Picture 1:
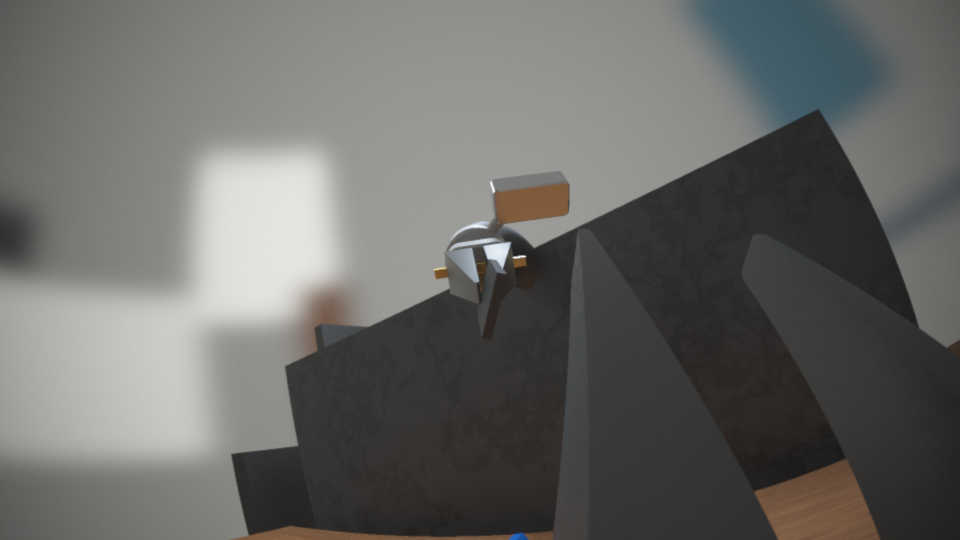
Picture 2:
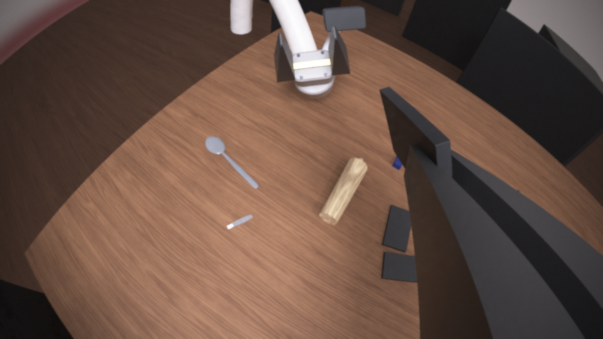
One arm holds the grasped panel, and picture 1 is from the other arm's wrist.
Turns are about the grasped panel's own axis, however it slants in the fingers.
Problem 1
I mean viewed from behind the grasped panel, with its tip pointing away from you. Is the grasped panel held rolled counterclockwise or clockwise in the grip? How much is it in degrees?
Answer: Counterclockwise, 21 degrees
